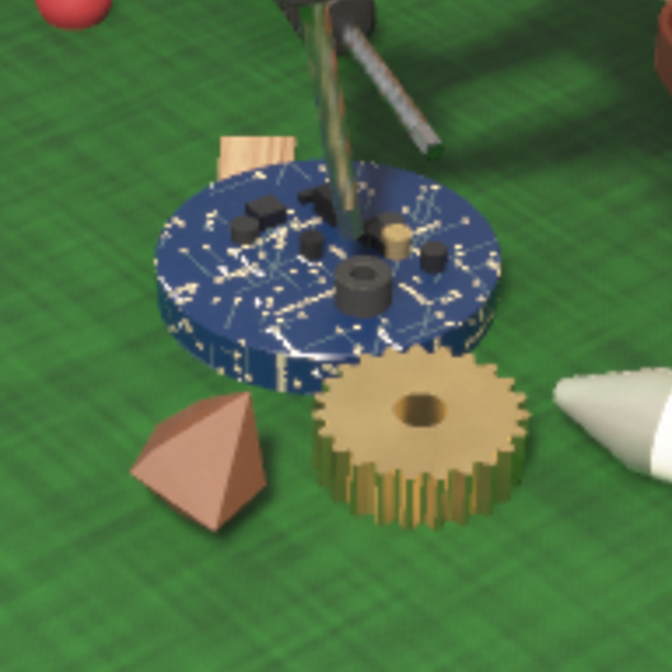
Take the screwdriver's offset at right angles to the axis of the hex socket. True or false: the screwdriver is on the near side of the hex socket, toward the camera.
False
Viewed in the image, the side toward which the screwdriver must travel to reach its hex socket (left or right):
Right
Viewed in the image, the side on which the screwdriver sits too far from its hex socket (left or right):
Left
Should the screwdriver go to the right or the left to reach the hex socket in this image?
The right
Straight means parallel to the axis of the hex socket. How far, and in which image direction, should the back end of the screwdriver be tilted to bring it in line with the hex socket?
8.2° to the right
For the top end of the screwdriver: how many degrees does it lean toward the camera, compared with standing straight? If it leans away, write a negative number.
+6.6°
